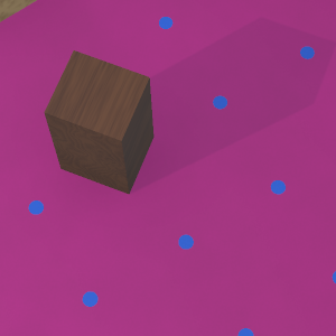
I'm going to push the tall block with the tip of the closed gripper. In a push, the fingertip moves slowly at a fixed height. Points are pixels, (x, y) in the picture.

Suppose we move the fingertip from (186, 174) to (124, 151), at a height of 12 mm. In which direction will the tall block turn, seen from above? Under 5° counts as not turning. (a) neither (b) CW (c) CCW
a
